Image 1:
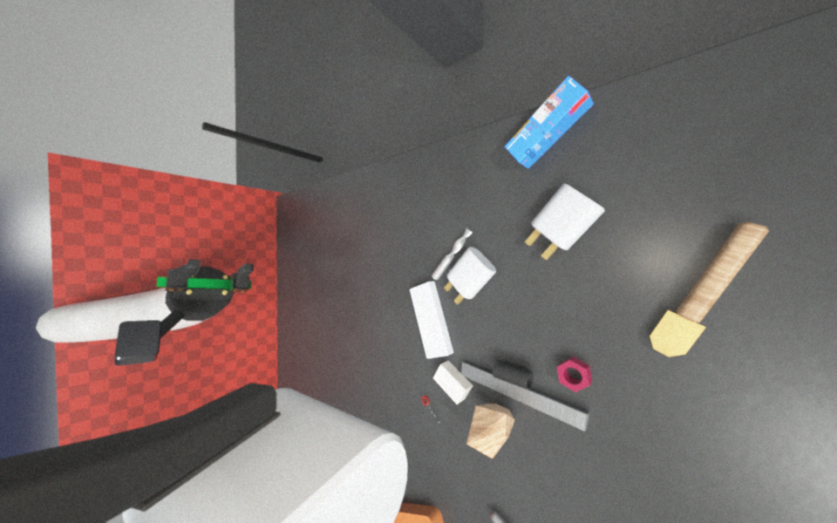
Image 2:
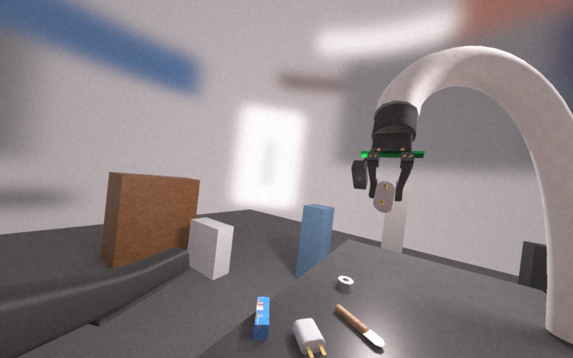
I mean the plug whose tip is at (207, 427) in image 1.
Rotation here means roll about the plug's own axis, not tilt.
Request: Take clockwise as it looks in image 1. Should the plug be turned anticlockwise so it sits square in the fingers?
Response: no

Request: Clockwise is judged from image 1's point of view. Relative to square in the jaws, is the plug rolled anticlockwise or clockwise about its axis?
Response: anticlockwise

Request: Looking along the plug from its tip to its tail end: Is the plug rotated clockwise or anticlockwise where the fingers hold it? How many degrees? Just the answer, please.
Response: clockwise, 5°

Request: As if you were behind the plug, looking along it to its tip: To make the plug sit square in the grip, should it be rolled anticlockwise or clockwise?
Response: clockwise
